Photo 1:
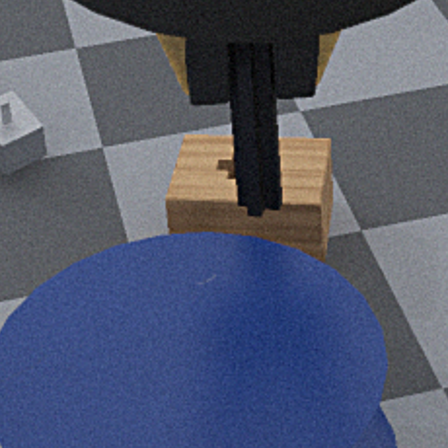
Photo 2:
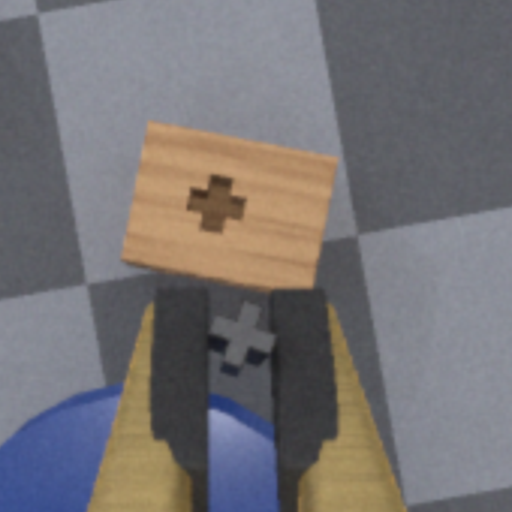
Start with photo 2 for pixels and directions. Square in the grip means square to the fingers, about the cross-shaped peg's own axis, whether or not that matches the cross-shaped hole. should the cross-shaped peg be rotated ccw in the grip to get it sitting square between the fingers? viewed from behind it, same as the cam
yes
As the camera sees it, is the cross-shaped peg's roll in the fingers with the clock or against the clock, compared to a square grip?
with the clock
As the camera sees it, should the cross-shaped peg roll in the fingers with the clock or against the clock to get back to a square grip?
against the clock
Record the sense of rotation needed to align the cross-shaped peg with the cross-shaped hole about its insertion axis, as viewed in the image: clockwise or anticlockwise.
anticlockwise
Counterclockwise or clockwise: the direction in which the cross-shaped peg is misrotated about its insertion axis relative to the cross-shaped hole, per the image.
clockwise
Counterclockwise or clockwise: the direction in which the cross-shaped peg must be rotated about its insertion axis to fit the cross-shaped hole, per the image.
counterclockwise
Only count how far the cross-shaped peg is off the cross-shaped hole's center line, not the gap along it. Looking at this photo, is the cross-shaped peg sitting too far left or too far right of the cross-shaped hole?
It's sitting too far right.
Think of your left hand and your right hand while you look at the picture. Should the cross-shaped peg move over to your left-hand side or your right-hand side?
It should move over to the left-hand side.
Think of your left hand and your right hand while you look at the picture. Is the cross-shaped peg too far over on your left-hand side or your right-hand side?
It's too far over on the right-hand side.
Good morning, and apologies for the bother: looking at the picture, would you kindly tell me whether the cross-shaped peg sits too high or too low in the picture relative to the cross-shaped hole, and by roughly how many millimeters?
Too low, by 20 mm
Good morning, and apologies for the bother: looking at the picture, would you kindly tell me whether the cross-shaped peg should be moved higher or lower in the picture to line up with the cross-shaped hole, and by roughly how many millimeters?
Higher, by 20 mm
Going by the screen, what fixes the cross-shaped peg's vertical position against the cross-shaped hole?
Bring it higher
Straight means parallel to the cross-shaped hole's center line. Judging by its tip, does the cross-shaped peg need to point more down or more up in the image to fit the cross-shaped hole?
up
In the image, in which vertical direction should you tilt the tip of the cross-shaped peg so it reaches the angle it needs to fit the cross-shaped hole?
Up
